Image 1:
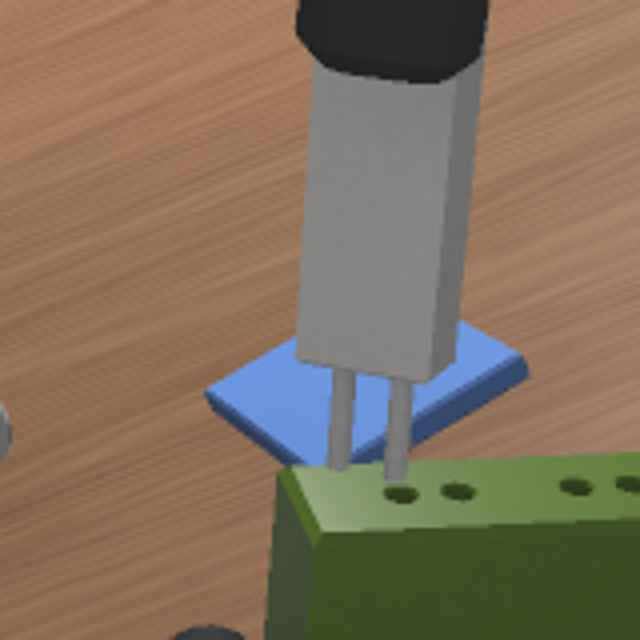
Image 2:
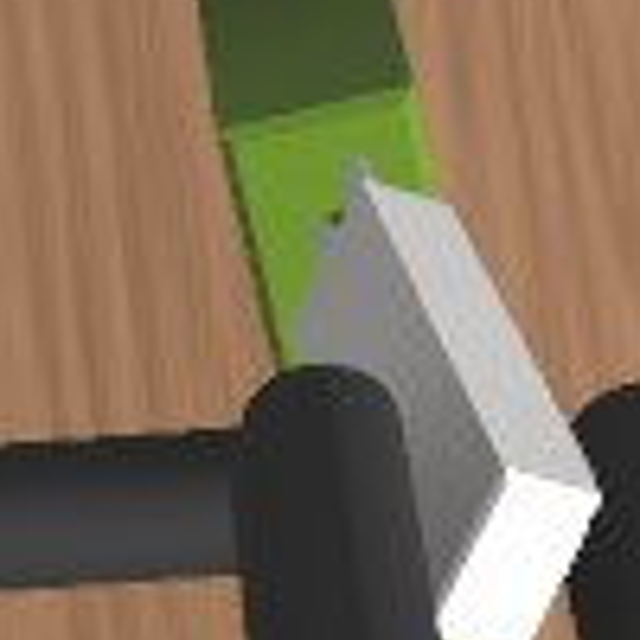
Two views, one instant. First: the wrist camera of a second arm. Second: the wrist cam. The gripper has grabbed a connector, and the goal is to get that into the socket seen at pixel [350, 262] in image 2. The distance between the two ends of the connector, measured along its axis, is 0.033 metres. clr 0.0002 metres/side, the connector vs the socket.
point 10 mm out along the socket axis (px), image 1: (449, 334)
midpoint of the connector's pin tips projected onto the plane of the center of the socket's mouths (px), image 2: (335, 189)
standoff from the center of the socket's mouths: 1 mm
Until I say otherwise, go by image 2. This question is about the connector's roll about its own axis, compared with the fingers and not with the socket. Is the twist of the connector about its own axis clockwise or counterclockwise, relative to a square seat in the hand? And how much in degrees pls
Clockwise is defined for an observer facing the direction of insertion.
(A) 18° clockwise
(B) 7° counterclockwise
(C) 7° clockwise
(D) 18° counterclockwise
A
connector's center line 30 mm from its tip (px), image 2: (493, 530)
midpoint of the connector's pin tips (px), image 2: (338, 203)
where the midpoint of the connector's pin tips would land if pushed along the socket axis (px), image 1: (363, 495)
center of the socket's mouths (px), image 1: (429, 493)
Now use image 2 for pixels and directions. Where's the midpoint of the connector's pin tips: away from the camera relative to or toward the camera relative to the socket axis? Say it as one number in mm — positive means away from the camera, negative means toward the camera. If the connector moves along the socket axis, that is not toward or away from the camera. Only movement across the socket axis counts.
-4
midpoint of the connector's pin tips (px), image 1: (366, 472)
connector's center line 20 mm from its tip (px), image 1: (394, 122)
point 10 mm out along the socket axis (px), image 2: (370, 365)
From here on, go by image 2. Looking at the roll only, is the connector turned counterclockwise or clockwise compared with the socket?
clockwise
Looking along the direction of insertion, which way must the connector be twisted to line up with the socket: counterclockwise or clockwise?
counterclockwise
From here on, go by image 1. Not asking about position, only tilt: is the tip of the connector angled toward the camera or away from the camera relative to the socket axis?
toward
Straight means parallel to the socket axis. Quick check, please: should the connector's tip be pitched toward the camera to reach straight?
No
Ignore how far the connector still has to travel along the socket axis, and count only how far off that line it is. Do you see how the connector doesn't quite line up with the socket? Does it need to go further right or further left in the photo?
It needs to go further right.
